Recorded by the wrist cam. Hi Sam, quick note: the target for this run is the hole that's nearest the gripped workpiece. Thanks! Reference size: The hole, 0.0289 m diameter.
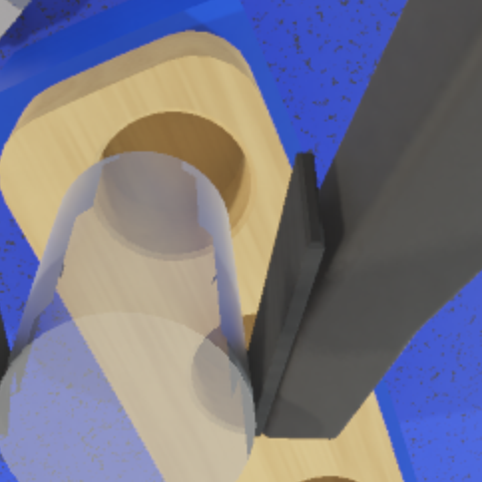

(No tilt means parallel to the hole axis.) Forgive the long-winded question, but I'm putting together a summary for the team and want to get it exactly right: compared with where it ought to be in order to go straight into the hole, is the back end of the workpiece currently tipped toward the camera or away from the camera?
Toward
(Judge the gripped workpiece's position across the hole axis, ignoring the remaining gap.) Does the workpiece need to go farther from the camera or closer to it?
Farther from the camera, by 7 mm.
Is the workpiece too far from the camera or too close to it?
Too close to the camera, by 7 mm.
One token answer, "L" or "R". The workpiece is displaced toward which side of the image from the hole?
L
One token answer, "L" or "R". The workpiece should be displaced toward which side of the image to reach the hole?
R
